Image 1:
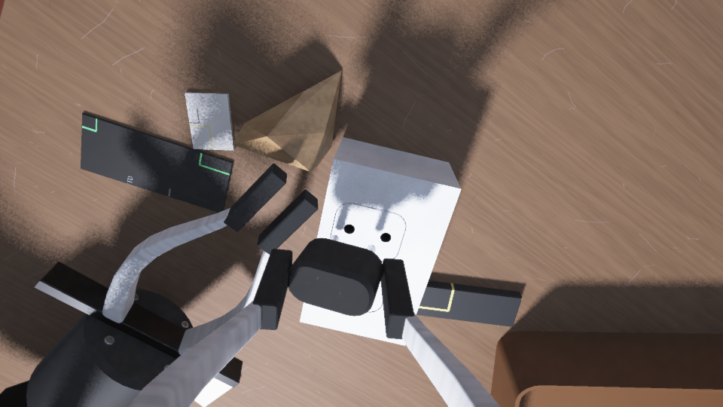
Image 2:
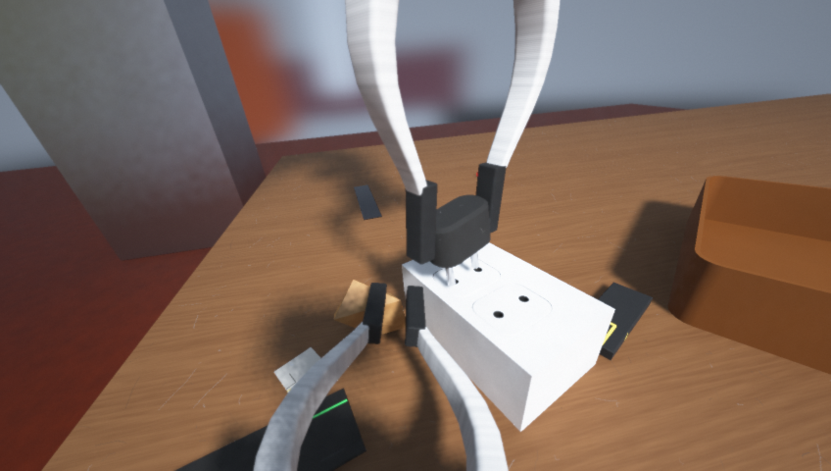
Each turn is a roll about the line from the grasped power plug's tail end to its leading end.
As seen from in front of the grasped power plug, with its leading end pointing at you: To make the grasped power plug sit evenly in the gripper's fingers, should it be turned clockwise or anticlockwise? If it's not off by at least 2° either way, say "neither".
clockwise

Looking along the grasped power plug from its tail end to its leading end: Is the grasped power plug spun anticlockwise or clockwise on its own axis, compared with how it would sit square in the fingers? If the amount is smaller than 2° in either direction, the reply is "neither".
clockwise

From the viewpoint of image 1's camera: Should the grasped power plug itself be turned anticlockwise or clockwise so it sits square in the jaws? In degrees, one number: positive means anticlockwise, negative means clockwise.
+3.7

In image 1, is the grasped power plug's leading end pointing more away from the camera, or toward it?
away
